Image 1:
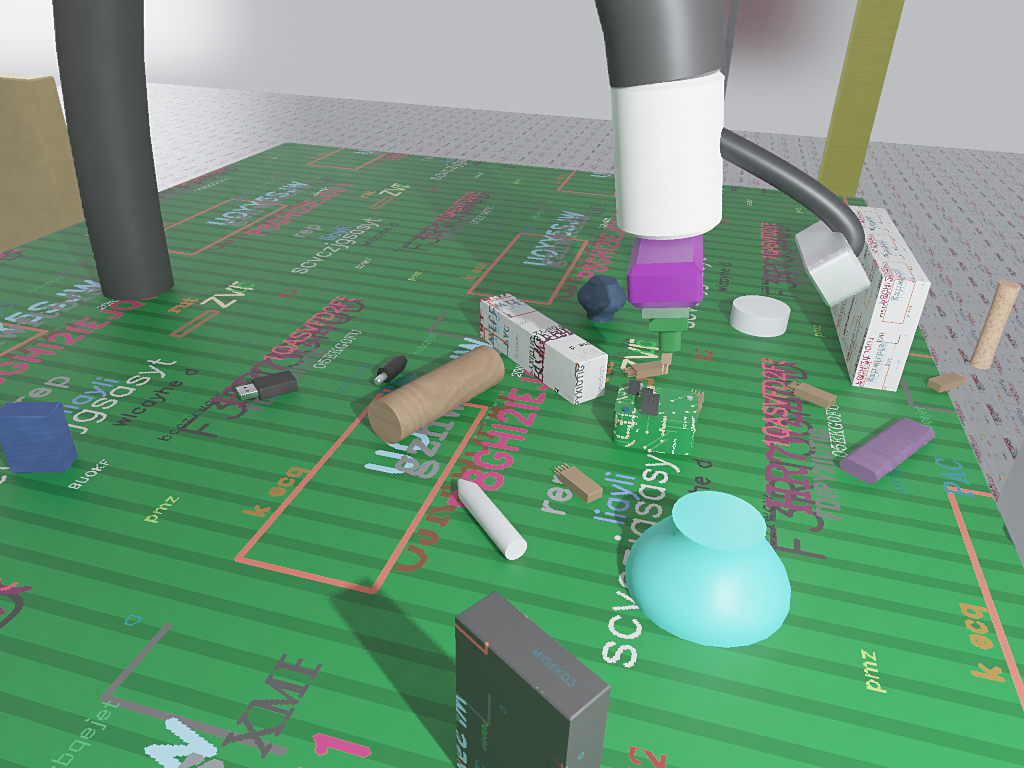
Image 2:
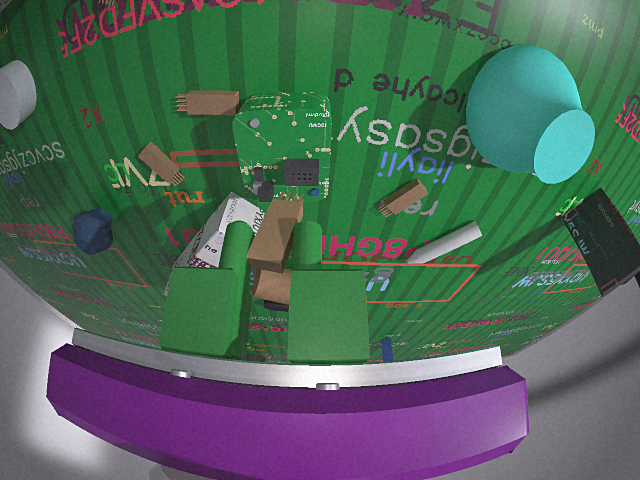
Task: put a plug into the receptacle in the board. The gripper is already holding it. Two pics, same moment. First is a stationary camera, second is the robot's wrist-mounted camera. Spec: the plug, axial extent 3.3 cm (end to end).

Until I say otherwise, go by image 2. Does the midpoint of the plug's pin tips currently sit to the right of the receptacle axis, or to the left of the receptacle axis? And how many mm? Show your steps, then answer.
Leading end at (293, 195), receptacle at (301, 177)
Gap along the axis ≈ 19.5 mm
Pushed straight in, it lands at (296, 166)
Its miss has a component of 6.1 px left
Scale that way ≈ 2.24 px/mm
Offset = 6.1 / 2.24 = 2.7 mm
Answer: 2.7 mm left
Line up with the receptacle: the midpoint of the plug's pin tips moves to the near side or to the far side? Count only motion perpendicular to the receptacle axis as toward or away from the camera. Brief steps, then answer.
Image 2: leading end at (293, 195), receptacle at (301, 177)
Image 1: leading end at (664, 371), receptacle at (650, 399)
Let g be the gap along the axis, d the offset away from image 2's camera, and s the offset to the right in image 2
s ≈ -2.7 mm
In image 2 it looks 7.3 mm out along the axis: 0.61 g + 0.8 d + 0.01 s = 7.3
In image 1 it looks 17.9 mm out along the axis: 0.87 g + 0.06 d - 0.5 s = 17.9
Solving: g = 19.4 mm, d = -5.6 mm
Answer: far side
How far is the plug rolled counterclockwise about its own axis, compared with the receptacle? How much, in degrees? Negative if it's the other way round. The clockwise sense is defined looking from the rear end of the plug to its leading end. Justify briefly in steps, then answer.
Across its leading end, its midline runs from (282, 194) to (303, 196)
Matched to the receptacle, that would run from (282, 193) to (303, 196)
So it's rolled about 1° counterclockwise
Answer: 1
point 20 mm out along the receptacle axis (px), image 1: (654, 371)
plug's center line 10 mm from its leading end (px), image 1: (666, 356)
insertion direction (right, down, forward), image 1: [-0.03, 0.87, 0.50]
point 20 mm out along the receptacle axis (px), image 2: (298, 207)
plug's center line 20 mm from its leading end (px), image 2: (276, 234)
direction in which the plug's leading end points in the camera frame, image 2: [0.20, -0.76, 0.62]
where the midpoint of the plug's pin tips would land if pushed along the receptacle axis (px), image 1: (660, 398)
